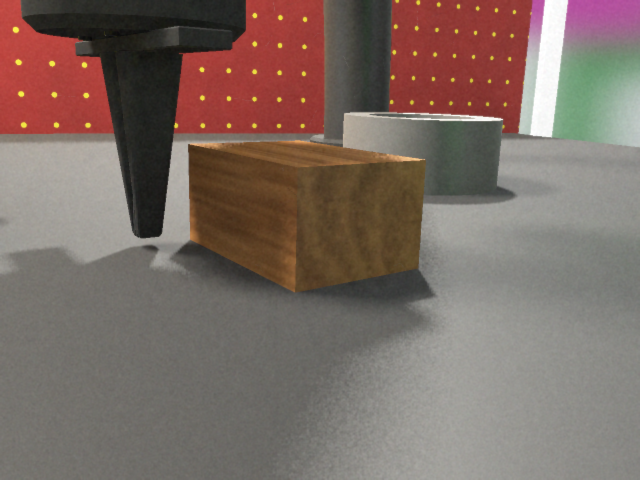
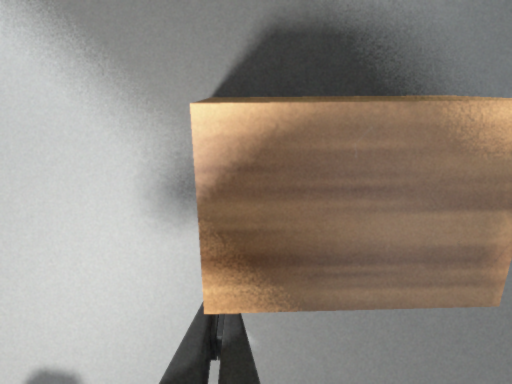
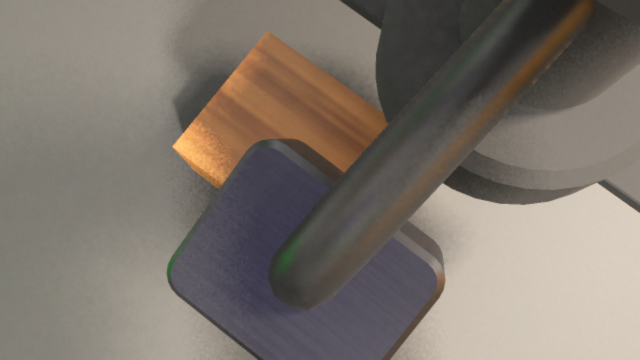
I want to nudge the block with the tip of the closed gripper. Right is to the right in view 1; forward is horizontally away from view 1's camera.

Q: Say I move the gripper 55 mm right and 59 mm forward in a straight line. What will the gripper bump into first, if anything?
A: The block
